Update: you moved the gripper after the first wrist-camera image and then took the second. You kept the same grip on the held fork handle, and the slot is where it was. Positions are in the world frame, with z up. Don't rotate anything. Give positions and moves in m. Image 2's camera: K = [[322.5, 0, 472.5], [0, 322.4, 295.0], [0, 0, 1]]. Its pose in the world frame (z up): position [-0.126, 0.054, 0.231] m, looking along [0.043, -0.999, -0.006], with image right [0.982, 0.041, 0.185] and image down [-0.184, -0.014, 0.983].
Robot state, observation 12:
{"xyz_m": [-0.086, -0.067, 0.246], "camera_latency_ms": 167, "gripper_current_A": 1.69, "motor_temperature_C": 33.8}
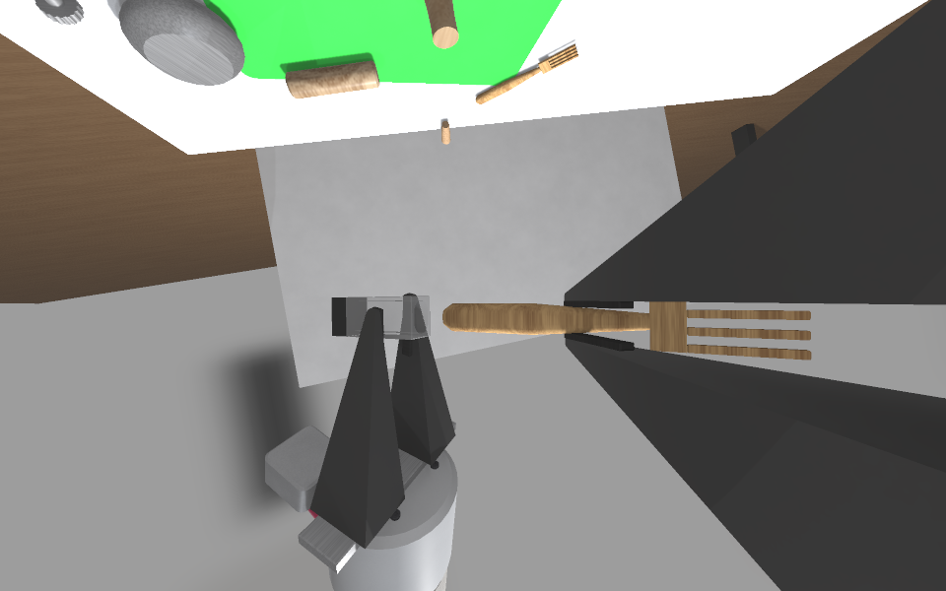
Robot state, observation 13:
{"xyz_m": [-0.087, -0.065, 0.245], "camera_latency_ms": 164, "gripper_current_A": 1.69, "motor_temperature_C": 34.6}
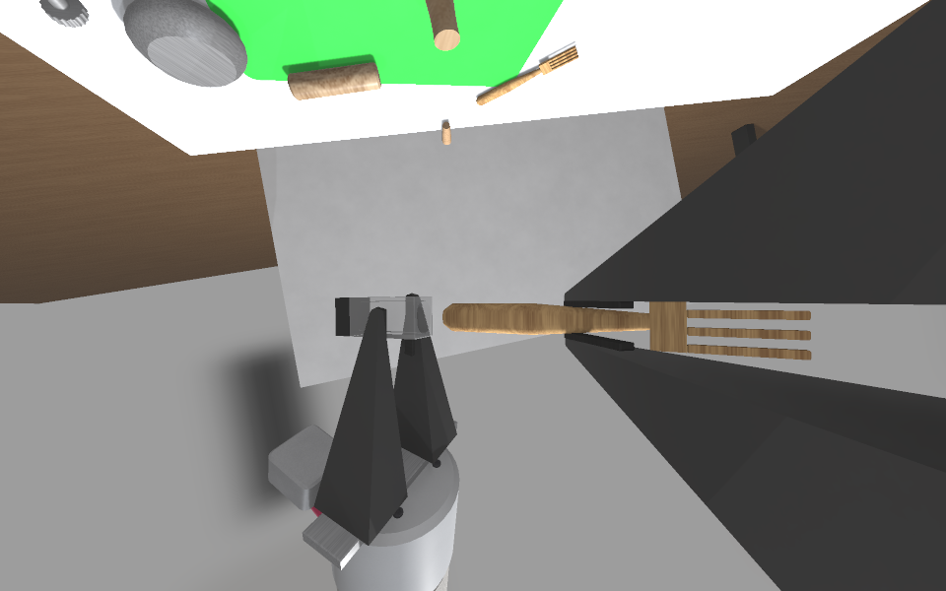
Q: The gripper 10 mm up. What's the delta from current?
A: [0.000, 0.000, 0.010]
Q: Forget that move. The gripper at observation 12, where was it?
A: [-0.086, -0.067, 0.246]
